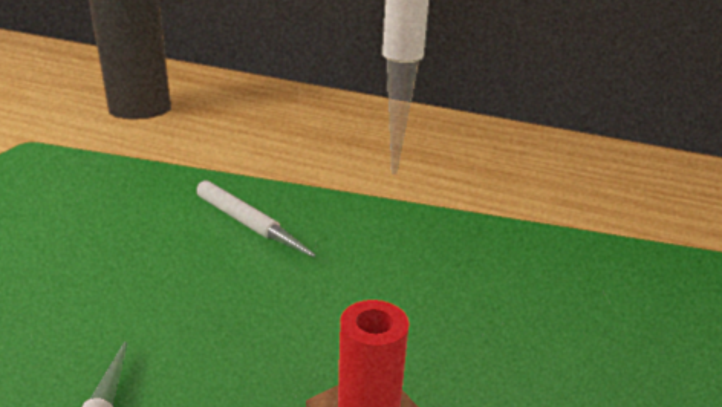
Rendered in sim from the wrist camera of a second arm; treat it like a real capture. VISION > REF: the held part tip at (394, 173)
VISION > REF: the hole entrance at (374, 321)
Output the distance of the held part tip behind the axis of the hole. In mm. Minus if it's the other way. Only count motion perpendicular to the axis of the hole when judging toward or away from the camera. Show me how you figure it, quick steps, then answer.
Leading end at (394, 173), hole at (374, 321)
Gap along the axis ≈ 43.6 mm
Pushed straight in, it lands at (385, 285)
Its miss has a component of 37.0 px away from the viewer
Scale that way ≈ 1.84 px/mm
Offset = 37.0 / 1.84 = 20.1 mm
Final answer: +20.1
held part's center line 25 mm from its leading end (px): (400, 96)
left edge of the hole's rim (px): (355, 319)
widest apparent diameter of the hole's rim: 38 px
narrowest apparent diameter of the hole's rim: 24 px
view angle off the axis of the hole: 50 degrees
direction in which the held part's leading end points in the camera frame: [-0.04, 0.86, 0.50]
